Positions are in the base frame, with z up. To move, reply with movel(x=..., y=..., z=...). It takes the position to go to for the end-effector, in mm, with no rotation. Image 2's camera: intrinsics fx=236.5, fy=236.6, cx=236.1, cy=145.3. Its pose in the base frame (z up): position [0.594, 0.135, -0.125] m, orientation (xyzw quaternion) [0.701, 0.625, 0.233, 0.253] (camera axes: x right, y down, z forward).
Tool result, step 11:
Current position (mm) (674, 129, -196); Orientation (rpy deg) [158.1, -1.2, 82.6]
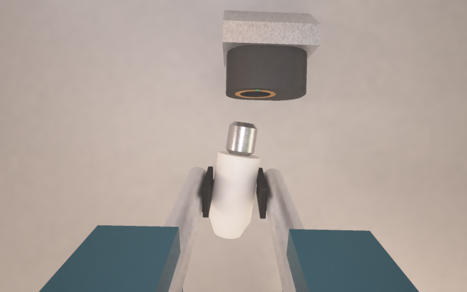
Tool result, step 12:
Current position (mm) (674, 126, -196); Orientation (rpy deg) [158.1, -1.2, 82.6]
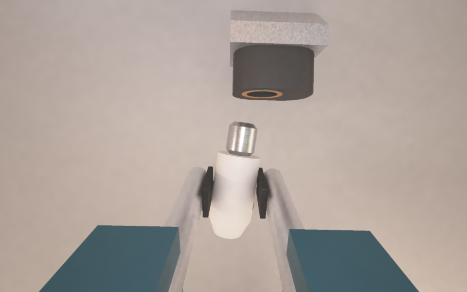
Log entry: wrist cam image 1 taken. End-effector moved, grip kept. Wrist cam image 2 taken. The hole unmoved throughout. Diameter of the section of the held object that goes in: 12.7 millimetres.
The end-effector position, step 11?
(674, 129, -196)
